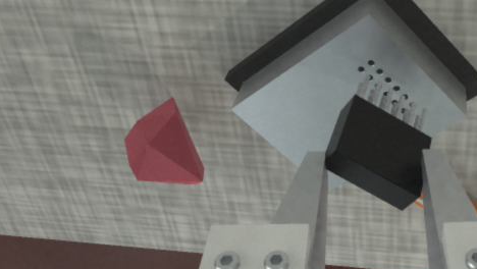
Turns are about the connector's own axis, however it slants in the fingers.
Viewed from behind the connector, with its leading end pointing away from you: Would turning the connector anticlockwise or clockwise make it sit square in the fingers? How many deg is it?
anticlockwise, 30°
